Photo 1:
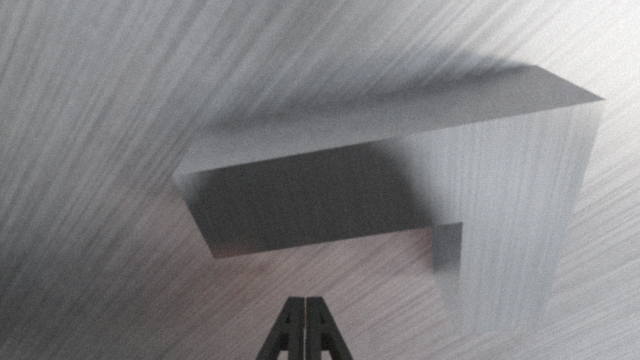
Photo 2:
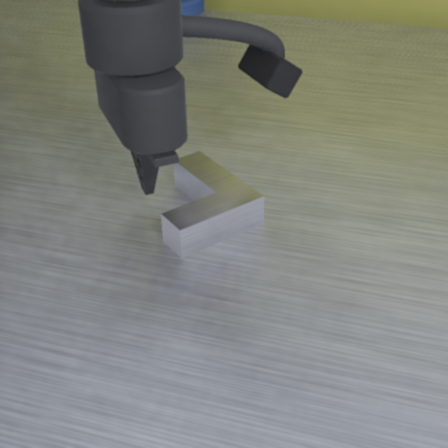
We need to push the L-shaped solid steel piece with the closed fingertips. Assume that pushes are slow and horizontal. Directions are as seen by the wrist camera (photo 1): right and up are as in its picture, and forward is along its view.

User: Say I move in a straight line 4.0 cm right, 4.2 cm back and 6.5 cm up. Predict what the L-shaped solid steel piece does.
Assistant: It slides, and turns clockwise by about 40° (seen from above).
